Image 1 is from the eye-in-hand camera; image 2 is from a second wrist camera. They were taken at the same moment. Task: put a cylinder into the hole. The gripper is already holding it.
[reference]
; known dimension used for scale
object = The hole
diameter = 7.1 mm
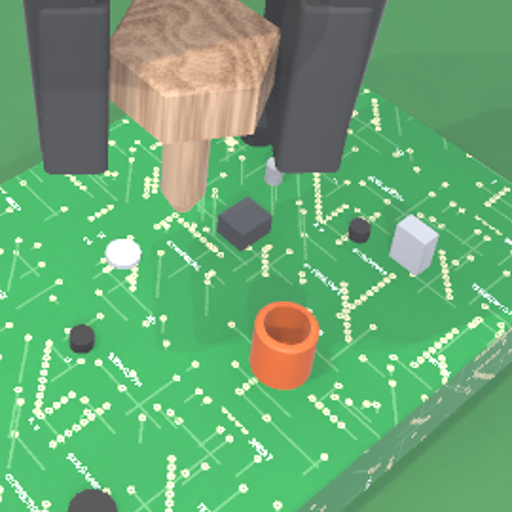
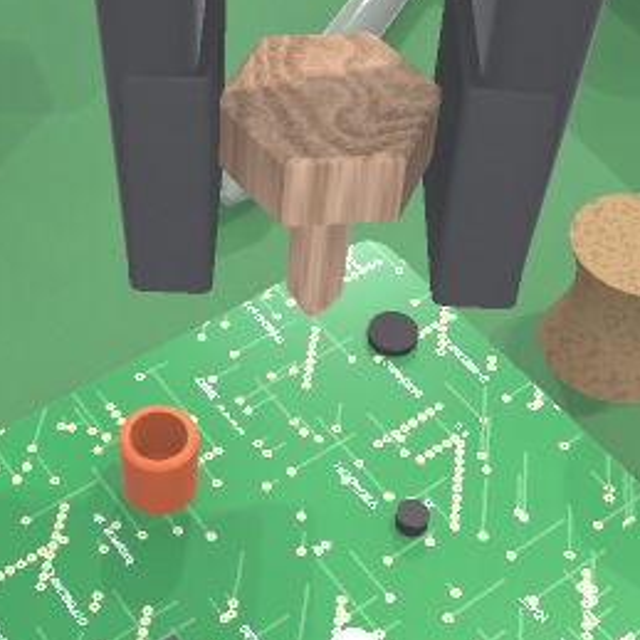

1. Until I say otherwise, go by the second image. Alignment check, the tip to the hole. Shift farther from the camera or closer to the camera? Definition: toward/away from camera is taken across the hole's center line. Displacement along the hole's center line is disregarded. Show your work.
The second image: tip at (313, 307), hole at (158, 435)
The first image: tip at (181, 205), hole at (287, 325)
Let g be the gap along the axis, d the offset away from the second image's camera, and s the offset to the right in the second image
s ≈ 17.0 mm
In the second image it looks 12.6 mm out along the axis: 0.58 g + 0.81 d - 0.07 s = 12.6
In the first image it looks 12.3 mm out along the axis: 0.61 g - 0.75 d - 0.25 s = 12.3
Solving: g = 25.6 mm, d = -1.3 mm
Answer: Farther
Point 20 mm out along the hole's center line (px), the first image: (303, 235)
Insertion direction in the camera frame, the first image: [0.00, 0.77, 0.64]
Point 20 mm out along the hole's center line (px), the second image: (154, 327)
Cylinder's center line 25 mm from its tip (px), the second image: (328, 129)
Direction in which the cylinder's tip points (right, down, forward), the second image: [0.00, 0.74, 0.67]
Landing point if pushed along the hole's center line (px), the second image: (301, 448)
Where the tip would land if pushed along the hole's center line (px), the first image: (172, 322)

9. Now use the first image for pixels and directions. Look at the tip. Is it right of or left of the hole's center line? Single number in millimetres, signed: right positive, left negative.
-16.8

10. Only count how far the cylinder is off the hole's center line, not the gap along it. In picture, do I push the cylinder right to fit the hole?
Yes

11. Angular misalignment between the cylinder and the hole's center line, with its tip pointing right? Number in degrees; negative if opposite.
0

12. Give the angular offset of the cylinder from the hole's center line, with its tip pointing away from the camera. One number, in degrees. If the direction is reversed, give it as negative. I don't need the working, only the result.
1
